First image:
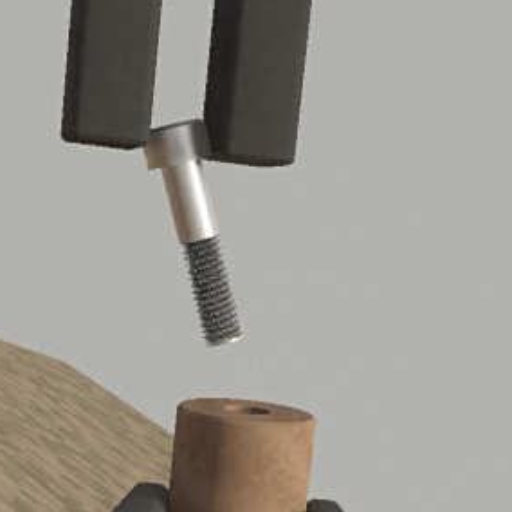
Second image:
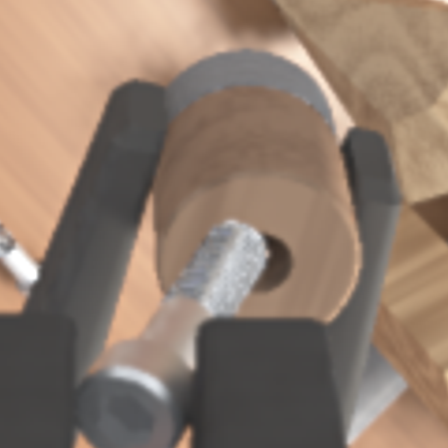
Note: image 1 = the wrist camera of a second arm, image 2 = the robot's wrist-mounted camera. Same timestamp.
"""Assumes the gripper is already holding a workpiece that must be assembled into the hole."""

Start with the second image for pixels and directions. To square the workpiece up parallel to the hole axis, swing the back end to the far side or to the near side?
far side
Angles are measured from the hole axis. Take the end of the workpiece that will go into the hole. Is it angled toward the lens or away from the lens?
Away from the lens
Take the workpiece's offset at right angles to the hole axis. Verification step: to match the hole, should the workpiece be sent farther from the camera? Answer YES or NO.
YES
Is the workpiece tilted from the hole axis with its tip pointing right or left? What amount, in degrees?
right, 19°
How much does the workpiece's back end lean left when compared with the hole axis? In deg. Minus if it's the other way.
19
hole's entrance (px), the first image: (247, 409)
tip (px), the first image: (224, 341)
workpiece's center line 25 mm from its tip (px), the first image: (173, 132)
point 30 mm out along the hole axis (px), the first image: (274, 150)
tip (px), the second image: (236, 249)
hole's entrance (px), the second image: (258, 263)
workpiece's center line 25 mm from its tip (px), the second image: (129, 414)
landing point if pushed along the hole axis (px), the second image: (231, 204)
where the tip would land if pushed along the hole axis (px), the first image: (218, 400)
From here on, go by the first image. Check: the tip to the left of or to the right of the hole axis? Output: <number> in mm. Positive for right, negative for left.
-3.6
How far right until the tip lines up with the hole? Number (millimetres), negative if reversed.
3.6
